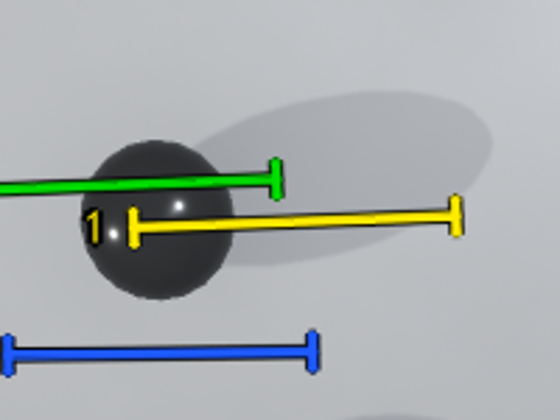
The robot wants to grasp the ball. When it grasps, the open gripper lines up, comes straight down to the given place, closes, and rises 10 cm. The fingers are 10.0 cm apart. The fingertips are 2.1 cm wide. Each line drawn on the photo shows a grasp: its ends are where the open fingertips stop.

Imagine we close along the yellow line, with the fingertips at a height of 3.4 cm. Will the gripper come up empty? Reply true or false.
true
